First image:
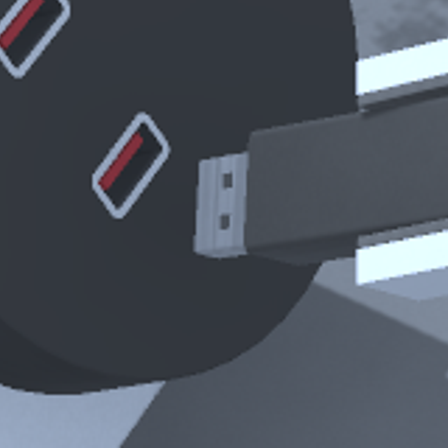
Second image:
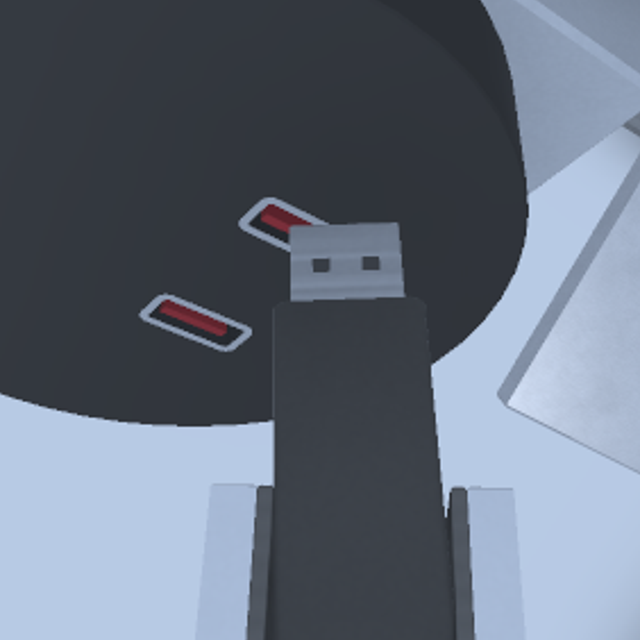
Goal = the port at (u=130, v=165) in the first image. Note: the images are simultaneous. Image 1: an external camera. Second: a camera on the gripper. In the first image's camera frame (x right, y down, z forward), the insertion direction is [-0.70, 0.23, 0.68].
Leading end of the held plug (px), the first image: (208, 209)
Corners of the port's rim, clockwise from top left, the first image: (143, 119), (164, 148), (117, 211), (96, 182)
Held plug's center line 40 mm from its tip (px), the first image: (433, 172)
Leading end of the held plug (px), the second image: (344, 235)
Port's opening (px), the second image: (300, 234)
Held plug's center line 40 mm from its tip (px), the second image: (361, 578)
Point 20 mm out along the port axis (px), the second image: (298, 374)
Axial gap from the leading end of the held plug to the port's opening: 6.7 mm
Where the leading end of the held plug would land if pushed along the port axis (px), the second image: (343, 190)
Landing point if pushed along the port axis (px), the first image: (172, 216)
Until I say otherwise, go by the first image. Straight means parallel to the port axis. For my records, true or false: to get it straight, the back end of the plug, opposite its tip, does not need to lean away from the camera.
False
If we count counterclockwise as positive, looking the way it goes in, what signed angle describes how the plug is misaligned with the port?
38°
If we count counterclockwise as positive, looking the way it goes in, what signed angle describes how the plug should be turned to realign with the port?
-38°
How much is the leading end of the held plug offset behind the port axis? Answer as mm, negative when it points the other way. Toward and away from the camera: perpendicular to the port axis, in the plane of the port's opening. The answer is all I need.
5.6
